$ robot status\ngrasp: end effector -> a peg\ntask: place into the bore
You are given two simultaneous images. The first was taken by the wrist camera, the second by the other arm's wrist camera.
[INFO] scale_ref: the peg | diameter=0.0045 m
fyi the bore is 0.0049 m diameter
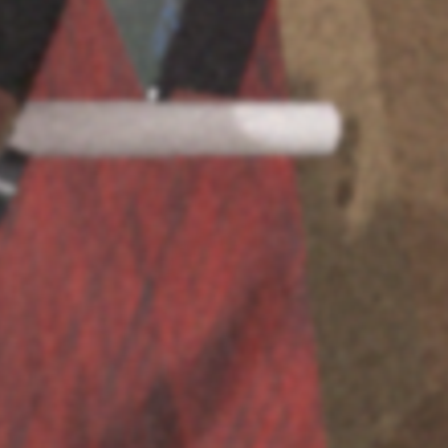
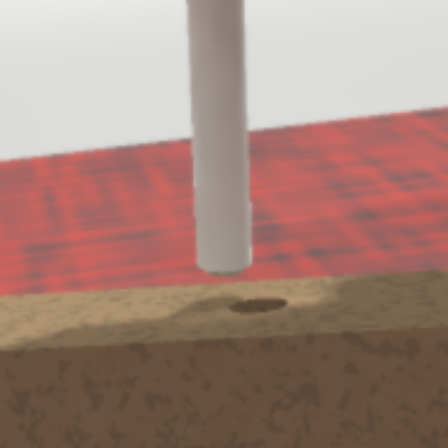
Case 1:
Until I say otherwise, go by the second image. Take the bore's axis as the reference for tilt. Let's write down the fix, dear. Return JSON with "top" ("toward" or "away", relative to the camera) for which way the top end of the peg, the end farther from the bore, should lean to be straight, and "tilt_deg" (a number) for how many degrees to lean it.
{"top": "away", "tilt_deg": 7.1}

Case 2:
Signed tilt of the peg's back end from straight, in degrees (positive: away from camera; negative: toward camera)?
-7.1°

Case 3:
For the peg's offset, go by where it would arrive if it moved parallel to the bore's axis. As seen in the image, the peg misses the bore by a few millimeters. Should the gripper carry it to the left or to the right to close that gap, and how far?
To the right, 2.5 mm

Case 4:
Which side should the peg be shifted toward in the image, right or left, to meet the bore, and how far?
Right, 2.5 mm

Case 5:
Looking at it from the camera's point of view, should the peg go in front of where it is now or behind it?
front

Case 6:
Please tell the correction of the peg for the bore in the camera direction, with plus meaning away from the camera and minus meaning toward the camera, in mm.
-3.9 mm

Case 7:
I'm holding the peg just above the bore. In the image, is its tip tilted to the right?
No

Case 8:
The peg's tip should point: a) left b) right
b
